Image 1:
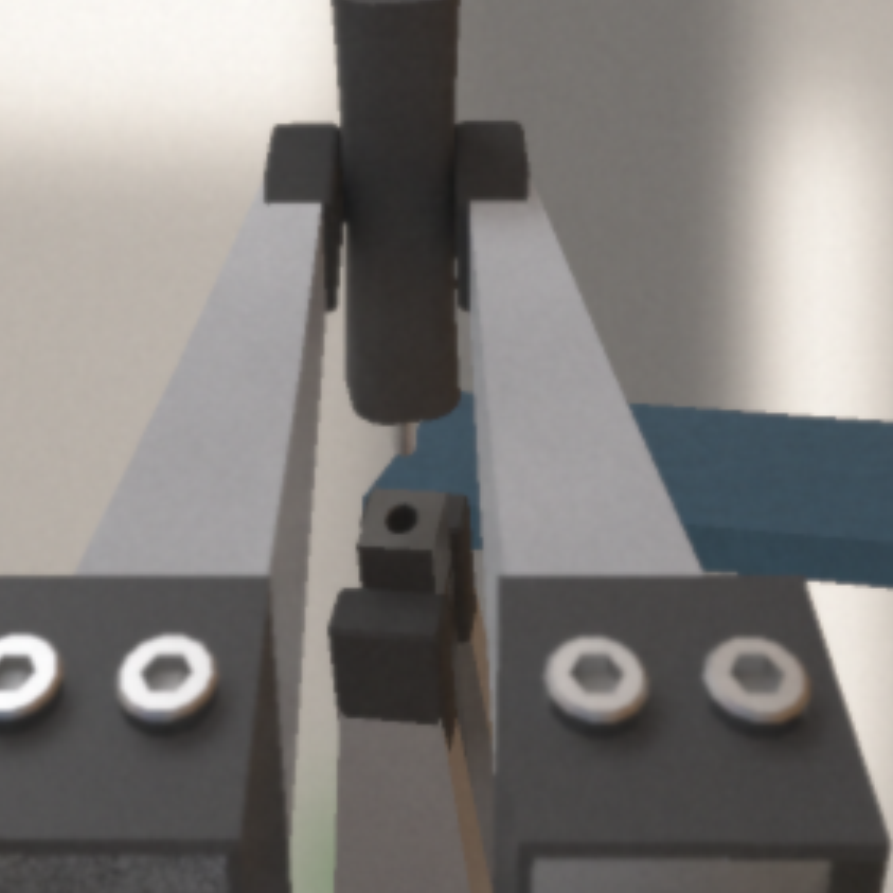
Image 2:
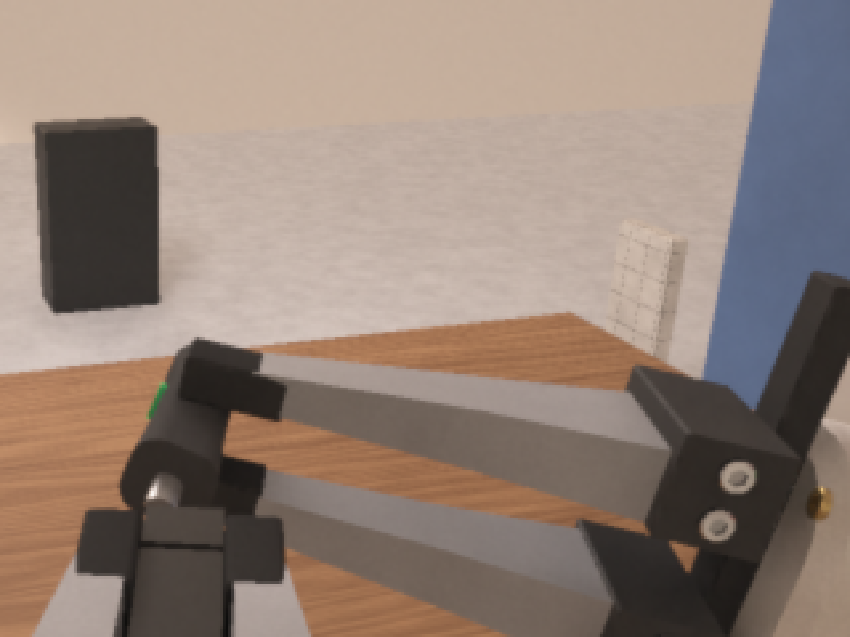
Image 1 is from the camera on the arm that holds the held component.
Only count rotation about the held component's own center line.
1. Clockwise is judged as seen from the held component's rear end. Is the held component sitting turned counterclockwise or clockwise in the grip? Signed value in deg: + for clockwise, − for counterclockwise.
-11
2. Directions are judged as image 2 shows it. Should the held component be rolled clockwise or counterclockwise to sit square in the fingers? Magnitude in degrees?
Counterclockwise, 11 degrees
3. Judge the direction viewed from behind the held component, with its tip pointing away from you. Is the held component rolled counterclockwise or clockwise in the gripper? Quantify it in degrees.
Counterclockwise, 11 degrees
